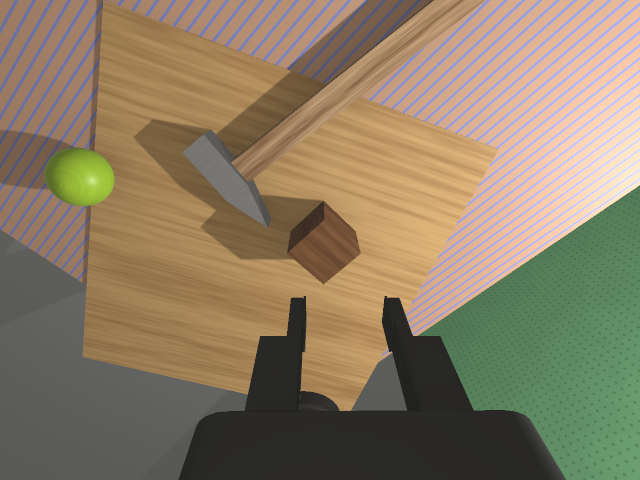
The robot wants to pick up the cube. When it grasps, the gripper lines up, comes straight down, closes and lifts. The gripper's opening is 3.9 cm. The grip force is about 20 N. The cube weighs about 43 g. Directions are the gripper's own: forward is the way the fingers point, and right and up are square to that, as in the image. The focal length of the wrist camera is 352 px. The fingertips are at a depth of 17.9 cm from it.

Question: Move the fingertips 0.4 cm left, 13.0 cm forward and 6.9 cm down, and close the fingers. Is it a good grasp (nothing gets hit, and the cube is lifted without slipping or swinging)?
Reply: No.

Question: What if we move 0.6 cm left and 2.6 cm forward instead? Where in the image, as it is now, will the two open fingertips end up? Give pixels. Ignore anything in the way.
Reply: [296, 280] and [364, 280]

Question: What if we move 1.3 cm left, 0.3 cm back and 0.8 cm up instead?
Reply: [279, 301] and [358, 300]

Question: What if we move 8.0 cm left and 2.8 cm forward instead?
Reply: [168, 278] and [236, 278]

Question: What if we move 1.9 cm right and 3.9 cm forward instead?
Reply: [339, 268] and [403, 268]

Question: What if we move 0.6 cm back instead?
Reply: [305, 317] and [385, 317]

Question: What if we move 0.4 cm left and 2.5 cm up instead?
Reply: [297, 267] and [379, 267]

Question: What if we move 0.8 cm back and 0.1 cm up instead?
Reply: [305, 317] and [385, 317]

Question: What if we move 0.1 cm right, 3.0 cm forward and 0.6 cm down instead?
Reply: [310, 286] and [376, 286]
